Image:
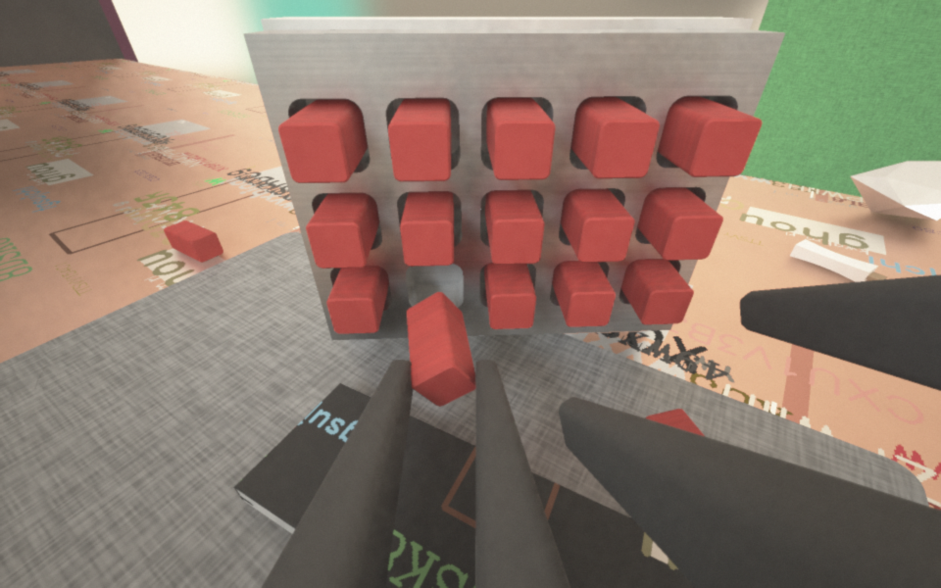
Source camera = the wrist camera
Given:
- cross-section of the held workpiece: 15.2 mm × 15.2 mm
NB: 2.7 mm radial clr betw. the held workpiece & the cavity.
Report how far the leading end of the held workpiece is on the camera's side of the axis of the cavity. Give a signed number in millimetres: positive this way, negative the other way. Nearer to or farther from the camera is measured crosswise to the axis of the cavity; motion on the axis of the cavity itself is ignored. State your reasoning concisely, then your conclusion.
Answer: Tip at (434,312), cavity at (435,287)
Gap along the axis ≈ 10.2 mm
Pushed straight in, it lands at (435,294)
Its miss has a component of 7.3 px farther from the camera
Scale that way ≈ 2.18 px/mm
Offset = 7.3 / 2.18 = 3.3 mm
So: -3.3
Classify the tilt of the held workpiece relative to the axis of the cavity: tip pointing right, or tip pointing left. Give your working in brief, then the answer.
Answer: Tip at (434,312)
30 mm back along its center line: (444,381)
If it were straight, that would be at (430,376)
The difference has a component of 14.5 px right
At about 3.41 px/mm, that's 14.5 / 3.41 = 4.3 mm
Its back end leans asin(4.3 / 30) = 8° that way, so its tip points left
So: Left
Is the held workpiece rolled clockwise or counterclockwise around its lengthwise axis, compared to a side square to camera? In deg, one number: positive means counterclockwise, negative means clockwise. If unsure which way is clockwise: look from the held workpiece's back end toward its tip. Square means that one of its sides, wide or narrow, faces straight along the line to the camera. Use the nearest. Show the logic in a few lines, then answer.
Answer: Across its tip, its midline runs from (418,321) to (451,302)
Square to the camera, that would run from (414,315) to (454,309)
So it's rolled about 29° counterclockwise
So: 29
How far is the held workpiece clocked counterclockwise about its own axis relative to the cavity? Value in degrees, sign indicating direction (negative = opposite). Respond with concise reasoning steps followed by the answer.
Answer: Across its tip, its midline runs from (418,321) to (451,302)
Matched to the cavity, that would run from (414,314) to (454,309)
So it's rolled about 31° counterclockwise
So: 31
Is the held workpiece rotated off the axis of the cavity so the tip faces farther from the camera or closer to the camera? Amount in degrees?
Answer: Closer, 5°
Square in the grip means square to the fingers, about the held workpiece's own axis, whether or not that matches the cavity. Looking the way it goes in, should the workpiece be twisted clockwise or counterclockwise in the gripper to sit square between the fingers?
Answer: It should be twisted clockwise in the gripper.
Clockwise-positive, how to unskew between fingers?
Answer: +31°
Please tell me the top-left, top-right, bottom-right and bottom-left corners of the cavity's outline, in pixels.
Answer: (404,264), (462,263), (463,308), (410,310)
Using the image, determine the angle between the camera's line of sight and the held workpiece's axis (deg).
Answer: 44°
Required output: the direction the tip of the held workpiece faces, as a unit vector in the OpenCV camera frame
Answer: [-0.18, -0.65, 0.74]
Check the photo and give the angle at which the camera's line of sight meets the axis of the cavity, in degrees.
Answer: 35°
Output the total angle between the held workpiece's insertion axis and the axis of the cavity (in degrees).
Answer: 9°
